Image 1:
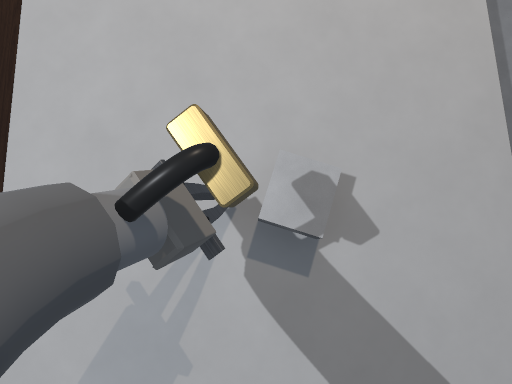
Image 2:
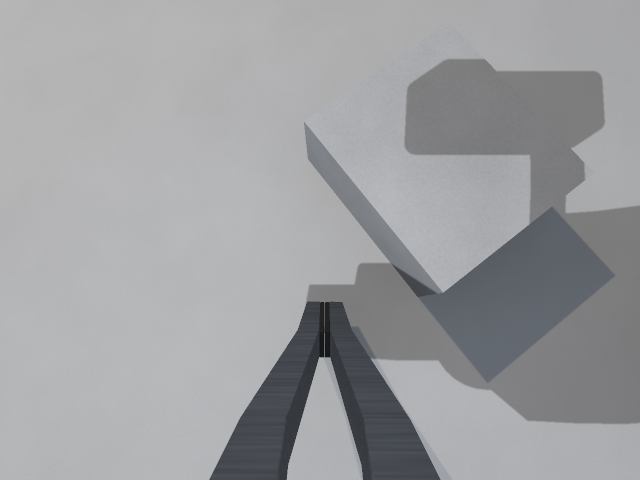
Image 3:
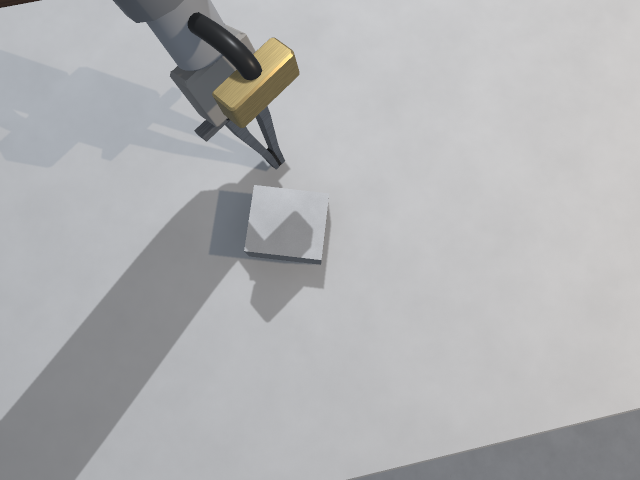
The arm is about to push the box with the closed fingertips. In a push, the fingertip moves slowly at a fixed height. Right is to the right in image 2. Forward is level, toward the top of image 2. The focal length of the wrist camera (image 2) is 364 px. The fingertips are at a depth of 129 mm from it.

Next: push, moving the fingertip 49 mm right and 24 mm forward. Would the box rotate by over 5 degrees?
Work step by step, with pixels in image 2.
The push goes from (324, 314) to (459, 247).
In image 2, it goes mostly right.
The center of mass is at (432, 165). Projected to the push's height, it's at (426, 173).
The push's line passes below the center of mass.
Pushing right, below the center of mass, turns it counterclockwise.
Answer: Yes.
